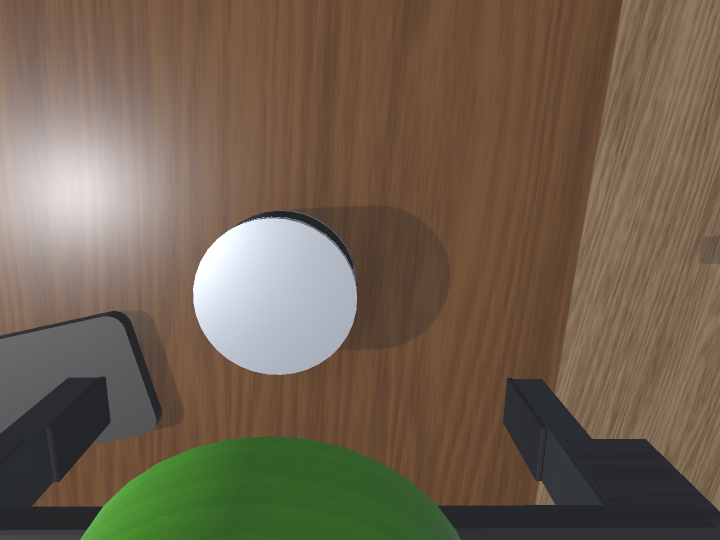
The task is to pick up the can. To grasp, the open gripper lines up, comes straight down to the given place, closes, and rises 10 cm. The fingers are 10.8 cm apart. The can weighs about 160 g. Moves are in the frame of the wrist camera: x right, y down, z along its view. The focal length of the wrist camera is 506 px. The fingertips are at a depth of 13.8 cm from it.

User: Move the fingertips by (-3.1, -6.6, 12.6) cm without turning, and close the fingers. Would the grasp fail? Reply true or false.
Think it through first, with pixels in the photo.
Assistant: Open fingertips: (169, 209) and (377, 212)
Their height above the table: 2.3 cm
Way in: clear.
The fingers overlap it by 1.2 cm from their tips.
They only catch its edge, so the first finger pushes it aside.
Answer: true

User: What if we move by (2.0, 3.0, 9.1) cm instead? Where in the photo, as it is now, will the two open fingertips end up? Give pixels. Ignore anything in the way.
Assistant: (252, 414) and (490, 415)

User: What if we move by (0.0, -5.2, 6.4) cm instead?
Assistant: (189, 226) and (459, 229)
